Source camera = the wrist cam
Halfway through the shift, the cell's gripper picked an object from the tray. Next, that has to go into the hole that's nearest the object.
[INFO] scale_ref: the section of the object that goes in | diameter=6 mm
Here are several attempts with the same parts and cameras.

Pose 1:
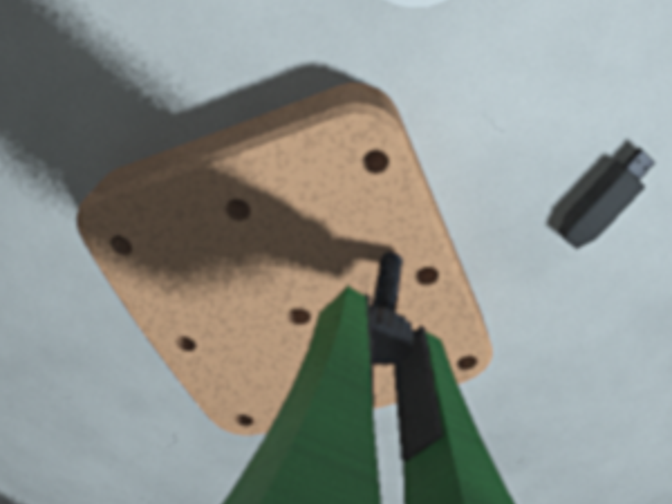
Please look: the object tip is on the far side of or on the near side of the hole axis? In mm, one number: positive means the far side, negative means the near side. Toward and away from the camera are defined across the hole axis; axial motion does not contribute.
-8.2

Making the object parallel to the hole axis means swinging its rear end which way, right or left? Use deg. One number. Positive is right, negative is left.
+10

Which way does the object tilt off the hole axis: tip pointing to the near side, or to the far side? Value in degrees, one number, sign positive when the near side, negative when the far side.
+5

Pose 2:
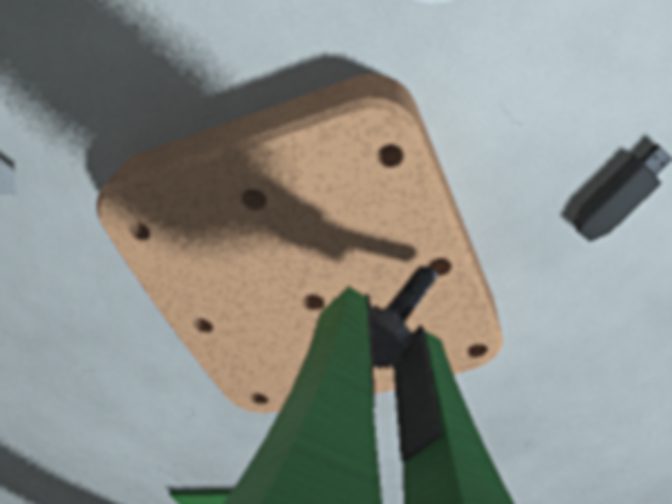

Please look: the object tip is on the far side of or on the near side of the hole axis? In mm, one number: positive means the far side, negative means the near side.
-3.3

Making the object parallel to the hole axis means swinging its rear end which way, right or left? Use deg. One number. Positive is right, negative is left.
+25

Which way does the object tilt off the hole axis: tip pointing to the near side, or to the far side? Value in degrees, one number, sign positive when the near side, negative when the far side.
-7
